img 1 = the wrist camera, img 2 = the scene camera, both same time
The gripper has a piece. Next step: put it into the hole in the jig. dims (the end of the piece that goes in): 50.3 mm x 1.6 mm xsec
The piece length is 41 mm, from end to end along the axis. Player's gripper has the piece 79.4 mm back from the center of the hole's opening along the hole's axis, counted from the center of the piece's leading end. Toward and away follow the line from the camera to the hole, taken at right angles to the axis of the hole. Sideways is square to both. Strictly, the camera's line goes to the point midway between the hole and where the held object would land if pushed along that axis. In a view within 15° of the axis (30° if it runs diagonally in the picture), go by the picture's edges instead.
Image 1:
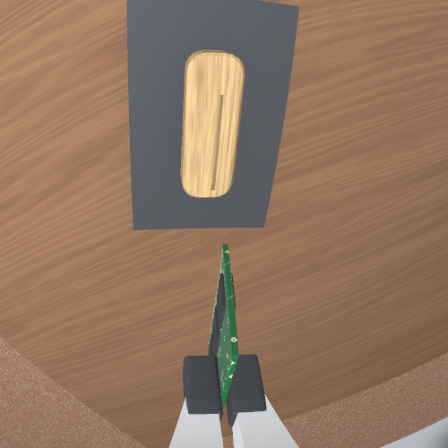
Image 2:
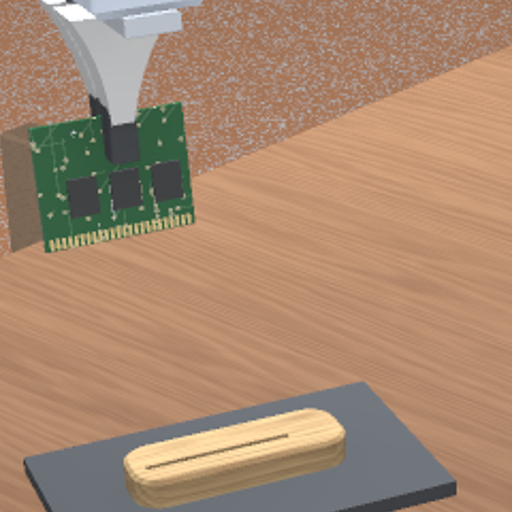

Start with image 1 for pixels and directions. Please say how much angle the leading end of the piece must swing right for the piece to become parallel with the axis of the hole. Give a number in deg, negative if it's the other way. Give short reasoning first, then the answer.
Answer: Leading end at (217,300)
30 mm back along its center line: (220,374)
If it were straight, that would be at (233,373)
The difference has a component of 12.6 px left
At about 3.36 px/mm, that's 12.6 / 3.36 = 3.8 mm
Its back end leans asin(3.8 / 30) = 7° that way, so its leading end points right
Answer: -7

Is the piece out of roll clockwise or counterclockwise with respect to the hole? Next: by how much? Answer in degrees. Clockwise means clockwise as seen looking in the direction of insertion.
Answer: counterclockwise, 1°

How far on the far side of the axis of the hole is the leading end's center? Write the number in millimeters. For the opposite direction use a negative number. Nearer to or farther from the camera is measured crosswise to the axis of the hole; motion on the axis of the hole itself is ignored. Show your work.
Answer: Image 1: leading end at (217,300), hole at (217,144)
Image 2: leading end at (121,237), hole at (218,451)
Let g be the gap along the axis, d the offset away from image 1's camera, and s the offset to the right in image 1
s ≈ -20.7 mm
In image 1 it looks 47.5 mm out along the axis: 0.43 g + 0.9 d + 0.12 s = 47.5
In image 2 it looks 71.0 mm out along the axis: 0.86 g - 0.32 d - 0.39 s = 71.0
Solving: g = 79.7 mm, d = 17.5 mm
Answer: 17.5
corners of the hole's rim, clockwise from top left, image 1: (218,94), (223,95), (214,189), (210,189)
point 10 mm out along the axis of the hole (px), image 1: (221,153)
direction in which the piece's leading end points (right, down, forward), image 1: [0.07, -0.67, 0.74]
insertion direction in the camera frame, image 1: [-0.07, -0.66, 0.75]
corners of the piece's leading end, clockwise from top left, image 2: (46,252), (192,222), (193,223), (47,253)
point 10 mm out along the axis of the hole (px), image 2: (216,425)
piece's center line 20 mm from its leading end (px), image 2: (113,178)
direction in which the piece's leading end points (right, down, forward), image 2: [0.08, 0.95, 0.30]
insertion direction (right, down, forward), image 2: [0.02, 0.91, 0.41]
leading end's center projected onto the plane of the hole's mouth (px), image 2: (138,450)
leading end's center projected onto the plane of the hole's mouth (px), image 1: (188,187)
